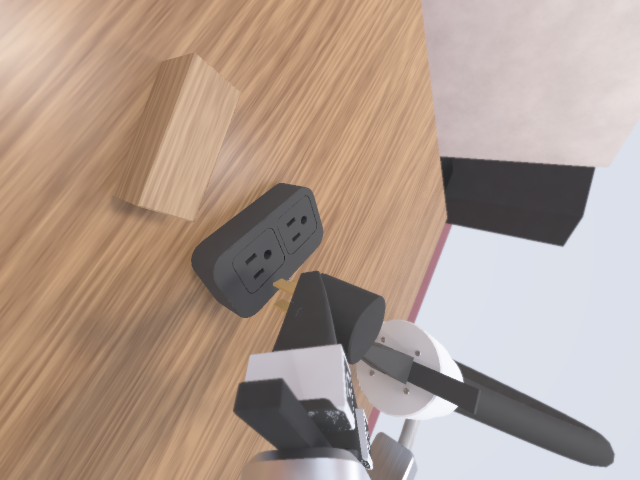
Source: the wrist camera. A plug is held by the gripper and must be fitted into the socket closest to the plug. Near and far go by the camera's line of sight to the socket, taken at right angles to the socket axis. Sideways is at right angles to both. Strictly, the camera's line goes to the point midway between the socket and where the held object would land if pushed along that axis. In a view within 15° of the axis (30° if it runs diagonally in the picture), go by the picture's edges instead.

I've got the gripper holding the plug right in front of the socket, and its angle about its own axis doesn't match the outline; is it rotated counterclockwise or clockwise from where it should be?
It's rotated 22.7° clockwise from where it should be.
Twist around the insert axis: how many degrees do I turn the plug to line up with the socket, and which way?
22.7°, counterclockwise
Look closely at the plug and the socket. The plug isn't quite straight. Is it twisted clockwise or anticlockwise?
clockwise
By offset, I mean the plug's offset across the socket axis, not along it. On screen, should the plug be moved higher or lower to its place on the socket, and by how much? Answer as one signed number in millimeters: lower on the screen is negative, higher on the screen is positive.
+8.5 mm
